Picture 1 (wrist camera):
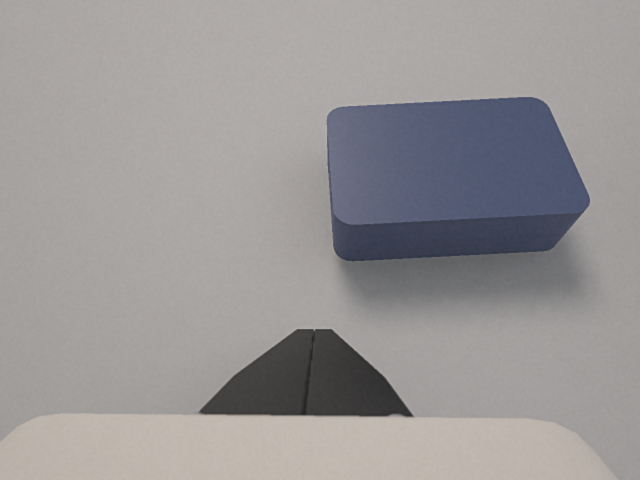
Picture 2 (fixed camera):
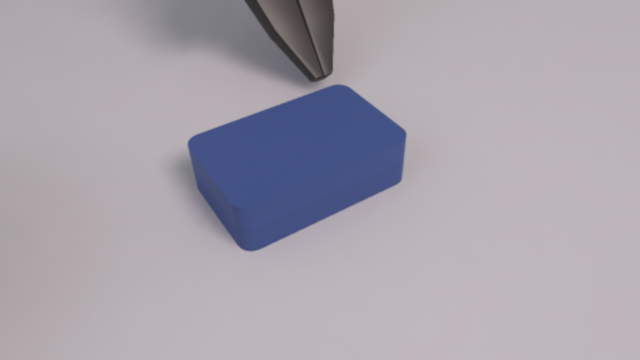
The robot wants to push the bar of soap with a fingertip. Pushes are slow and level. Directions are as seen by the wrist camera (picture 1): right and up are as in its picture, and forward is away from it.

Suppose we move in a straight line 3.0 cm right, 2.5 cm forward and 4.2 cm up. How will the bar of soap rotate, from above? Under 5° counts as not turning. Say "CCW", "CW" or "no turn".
CW

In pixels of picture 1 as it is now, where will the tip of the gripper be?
[392, 217]

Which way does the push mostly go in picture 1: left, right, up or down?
up

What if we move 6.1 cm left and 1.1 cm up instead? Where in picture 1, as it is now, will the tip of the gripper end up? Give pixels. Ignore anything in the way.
[132, 307]
